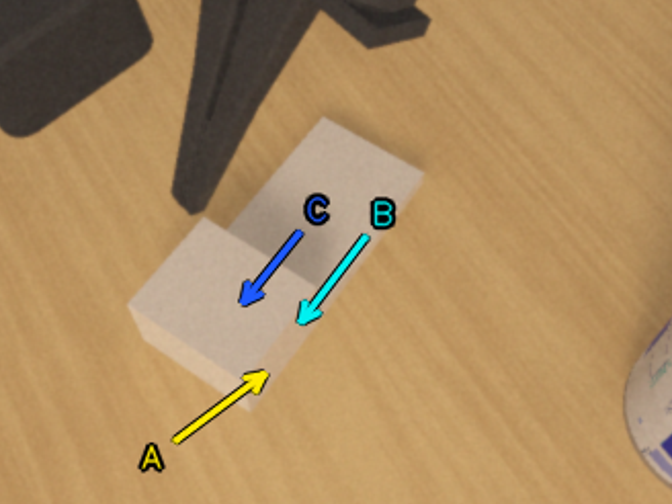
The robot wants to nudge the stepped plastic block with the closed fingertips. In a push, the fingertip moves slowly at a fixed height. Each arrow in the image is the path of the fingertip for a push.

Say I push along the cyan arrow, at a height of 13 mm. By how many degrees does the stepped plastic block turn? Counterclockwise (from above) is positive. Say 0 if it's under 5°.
-9
